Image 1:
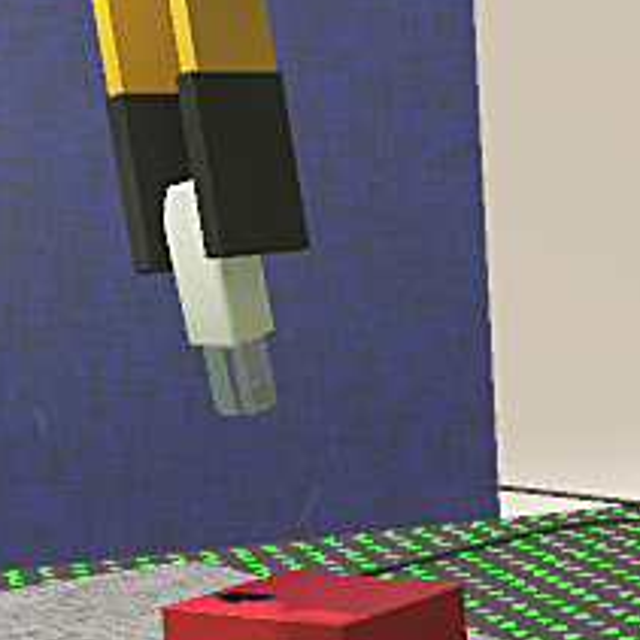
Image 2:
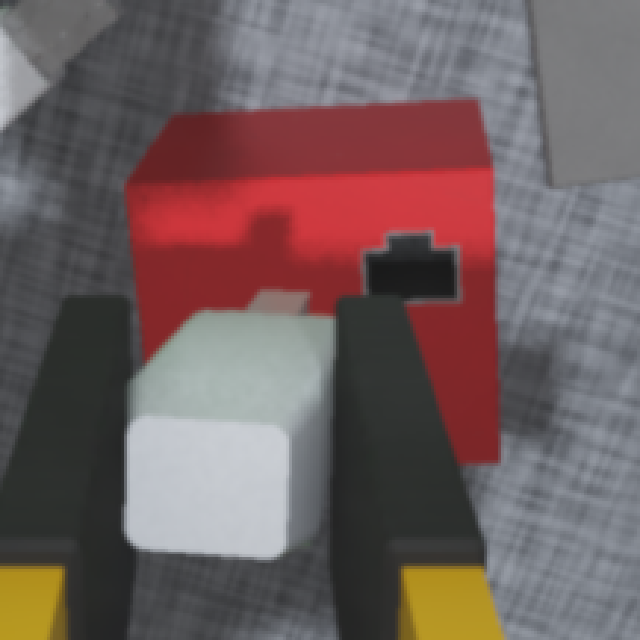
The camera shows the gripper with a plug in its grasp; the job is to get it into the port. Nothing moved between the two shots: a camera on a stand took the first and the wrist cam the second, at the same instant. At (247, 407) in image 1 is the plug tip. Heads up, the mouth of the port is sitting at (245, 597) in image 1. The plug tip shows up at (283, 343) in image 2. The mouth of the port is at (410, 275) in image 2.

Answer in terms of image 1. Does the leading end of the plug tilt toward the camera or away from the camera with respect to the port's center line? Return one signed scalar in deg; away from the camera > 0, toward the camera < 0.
9
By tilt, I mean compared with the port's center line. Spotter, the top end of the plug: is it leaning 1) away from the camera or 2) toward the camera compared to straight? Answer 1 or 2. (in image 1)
2
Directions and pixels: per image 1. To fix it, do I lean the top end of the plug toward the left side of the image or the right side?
Right side
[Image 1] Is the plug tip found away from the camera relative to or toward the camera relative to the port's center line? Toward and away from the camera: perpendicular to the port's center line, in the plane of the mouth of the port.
Toward
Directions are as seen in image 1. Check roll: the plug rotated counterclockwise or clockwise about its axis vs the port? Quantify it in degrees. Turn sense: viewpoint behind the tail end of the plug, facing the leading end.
5° clockwise
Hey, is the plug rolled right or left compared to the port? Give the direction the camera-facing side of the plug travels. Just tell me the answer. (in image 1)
Left
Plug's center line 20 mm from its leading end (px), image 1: (227, 314)
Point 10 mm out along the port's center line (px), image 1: (241, 551)
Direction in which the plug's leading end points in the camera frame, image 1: [0.16, 0.93, 0.34]
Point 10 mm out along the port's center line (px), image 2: (411, 303)
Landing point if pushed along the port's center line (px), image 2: (311, 214)
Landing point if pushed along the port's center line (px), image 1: (262, 610)
